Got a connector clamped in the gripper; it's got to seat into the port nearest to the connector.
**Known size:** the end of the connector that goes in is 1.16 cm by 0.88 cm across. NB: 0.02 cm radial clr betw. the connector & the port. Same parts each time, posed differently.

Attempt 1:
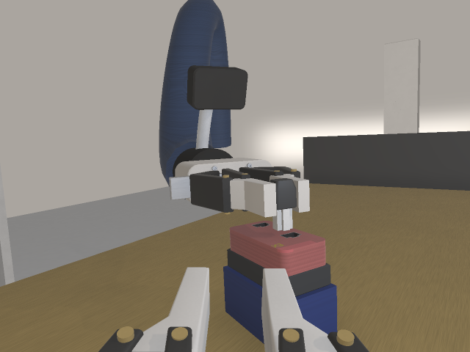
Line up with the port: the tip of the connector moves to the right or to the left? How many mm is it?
5 mm right

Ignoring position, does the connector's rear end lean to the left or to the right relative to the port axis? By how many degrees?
0°

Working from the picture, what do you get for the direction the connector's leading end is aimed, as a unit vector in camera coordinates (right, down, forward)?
[0.04, 0.99, 0.11]

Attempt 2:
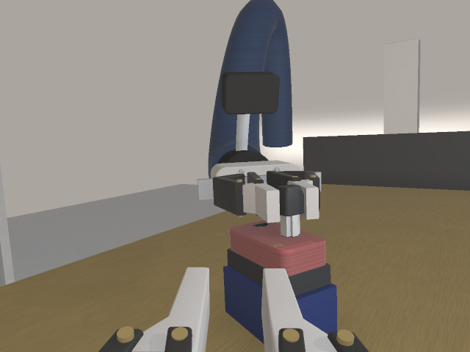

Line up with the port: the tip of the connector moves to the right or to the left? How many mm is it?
0 mm

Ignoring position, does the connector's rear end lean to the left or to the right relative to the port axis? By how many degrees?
0°

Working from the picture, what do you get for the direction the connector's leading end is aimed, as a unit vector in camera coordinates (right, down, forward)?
[0.04, 0.99, 0.11]

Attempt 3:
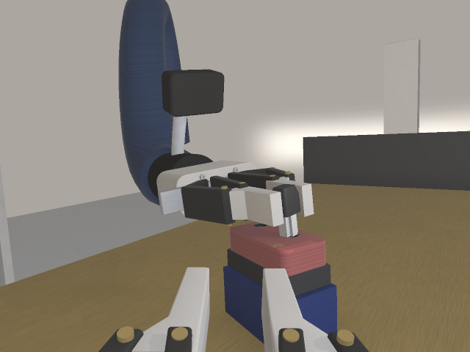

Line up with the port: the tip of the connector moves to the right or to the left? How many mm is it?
1 mm right

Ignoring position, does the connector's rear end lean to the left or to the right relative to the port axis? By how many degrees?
4° left

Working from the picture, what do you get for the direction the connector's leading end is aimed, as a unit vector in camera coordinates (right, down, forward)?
[0.13, 0.98, 0.17]

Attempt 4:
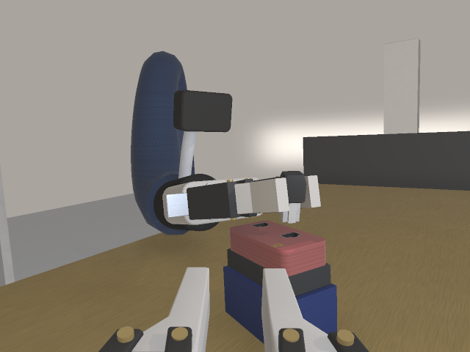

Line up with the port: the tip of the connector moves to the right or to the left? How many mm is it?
0 mm

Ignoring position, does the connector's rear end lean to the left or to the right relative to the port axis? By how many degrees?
5° right

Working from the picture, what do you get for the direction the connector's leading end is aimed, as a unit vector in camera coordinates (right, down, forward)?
[-0.02, 0.96, 0.29]

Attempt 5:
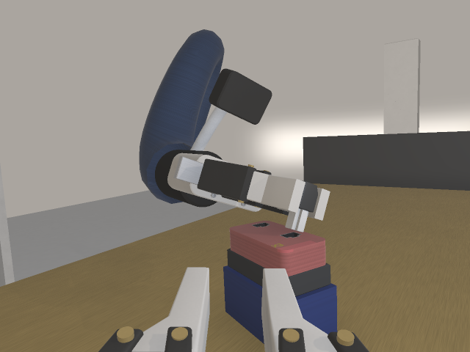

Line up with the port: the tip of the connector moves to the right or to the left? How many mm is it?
3 mm left

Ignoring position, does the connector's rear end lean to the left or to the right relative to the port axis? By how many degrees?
16° right

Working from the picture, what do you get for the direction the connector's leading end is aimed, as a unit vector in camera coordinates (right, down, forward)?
[-0.27, 0.96, -0.08]

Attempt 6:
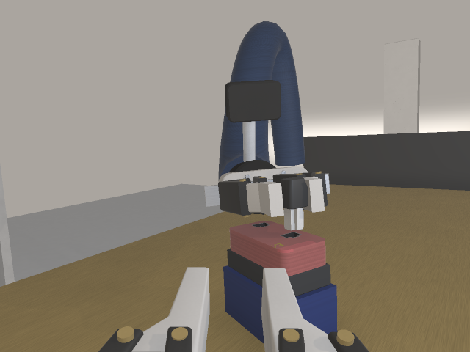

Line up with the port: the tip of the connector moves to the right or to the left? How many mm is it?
3 mm left

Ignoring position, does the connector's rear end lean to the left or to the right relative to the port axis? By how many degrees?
0°

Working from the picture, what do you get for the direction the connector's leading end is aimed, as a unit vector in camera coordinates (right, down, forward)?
[0.04, 0.99, 0.11]
